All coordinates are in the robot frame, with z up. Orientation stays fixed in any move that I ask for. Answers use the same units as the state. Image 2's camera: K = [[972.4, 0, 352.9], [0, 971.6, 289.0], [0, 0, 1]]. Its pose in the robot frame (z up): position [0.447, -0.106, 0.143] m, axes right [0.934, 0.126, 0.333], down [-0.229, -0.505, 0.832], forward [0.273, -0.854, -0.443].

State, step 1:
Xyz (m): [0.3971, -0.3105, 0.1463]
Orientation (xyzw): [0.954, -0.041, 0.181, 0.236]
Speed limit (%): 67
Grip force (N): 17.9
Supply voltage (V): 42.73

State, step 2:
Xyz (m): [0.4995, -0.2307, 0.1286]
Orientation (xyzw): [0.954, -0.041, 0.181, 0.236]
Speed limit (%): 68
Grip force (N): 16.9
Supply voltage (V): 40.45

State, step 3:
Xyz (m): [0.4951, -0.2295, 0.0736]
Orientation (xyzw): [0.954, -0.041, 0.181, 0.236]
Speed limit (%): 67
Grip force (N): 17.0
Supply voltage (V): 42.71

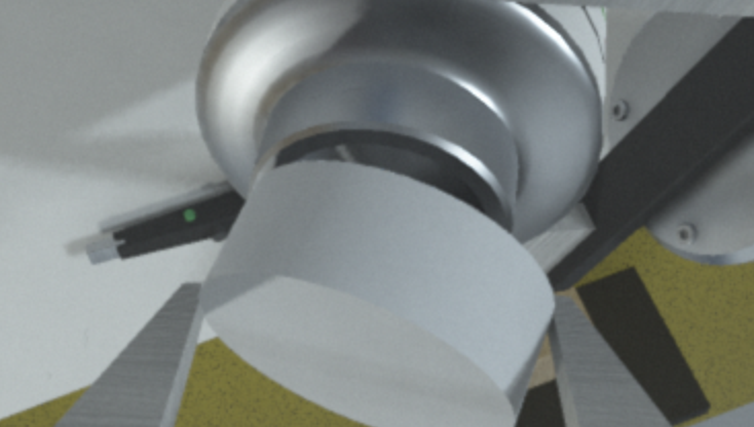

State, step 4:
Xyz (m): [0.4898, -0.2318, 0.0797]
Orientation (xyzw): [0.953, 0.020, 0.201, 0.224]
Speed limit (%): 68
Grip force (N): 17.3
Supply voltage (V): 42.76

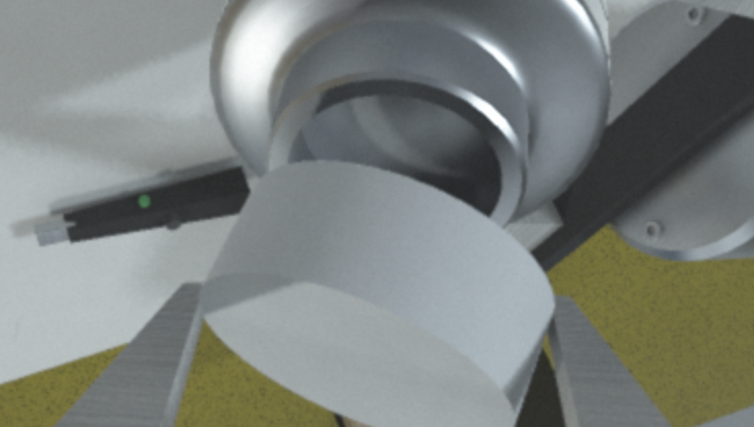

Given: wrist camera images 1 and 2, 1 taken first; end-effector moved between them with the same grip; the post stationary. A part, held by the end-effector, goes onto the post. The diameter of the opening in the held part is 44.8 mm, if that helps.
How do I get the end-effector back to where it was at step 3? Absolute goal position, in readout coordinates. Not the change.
[0.4951, -0.2295, 0.0736]
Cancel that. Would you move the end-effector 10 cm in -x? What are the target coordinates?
[0.3898, -0.2318, 0.0797]
